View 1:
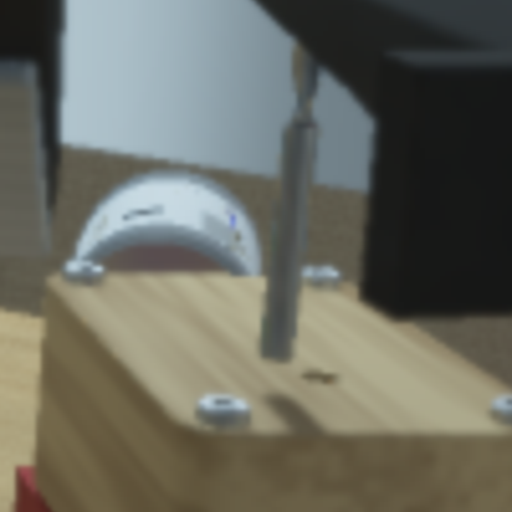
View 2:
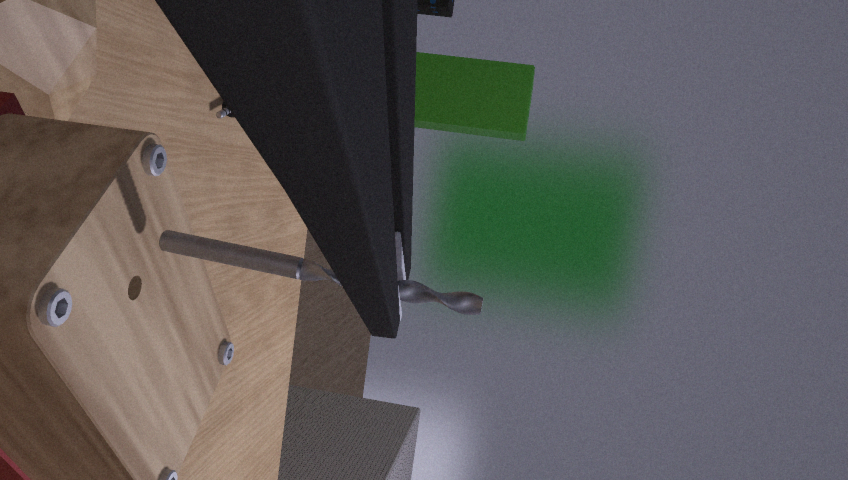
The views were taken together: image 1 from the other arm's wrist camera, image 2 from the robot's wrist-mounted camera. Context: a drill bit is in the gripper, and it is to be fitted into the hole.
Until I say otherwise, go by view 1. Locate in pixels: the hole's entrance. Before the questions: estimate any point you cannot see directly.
x=320, y=377
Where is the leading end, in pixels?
x=275, y=359
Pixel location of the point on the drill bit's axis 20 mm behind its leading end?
x=294, y=193
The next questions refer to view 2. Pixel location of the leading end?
x=163, y=239
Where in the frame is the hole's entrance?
x=134, y=287
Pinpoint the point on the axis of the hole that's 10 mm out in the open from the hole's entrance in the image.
x=183, y=295
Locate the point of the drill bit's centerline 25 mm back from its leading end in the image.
x=284, y=265
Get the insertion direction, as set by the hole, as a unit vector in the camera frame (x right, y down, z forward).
[-0.98, -0.14, 0.13]
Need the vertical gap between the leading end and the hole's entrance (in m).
0.0038
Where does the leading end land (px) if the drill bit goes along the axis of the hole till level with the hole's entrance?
x=145, y=237
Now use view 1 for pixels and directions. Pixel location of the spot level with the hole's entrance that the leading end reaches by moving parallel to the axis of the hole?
x=272, y=390
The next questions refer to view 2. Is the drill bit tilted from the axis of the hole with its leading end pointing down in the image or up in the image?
up
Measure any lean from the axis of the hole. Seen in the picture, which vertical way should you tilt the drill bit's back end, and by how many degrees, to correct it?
Up, 3°
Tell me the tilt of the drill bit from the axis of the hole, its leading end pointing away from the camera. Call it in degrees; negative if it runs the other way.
-1
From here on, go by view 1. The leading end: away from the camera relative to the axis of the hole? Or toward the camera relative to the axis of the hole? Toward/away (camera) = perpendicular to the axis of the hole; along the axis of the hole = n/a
toward
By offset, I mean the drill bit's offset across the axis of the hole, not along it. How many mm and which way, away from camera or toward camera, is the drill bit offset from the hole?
8.3 mm toward the camera.
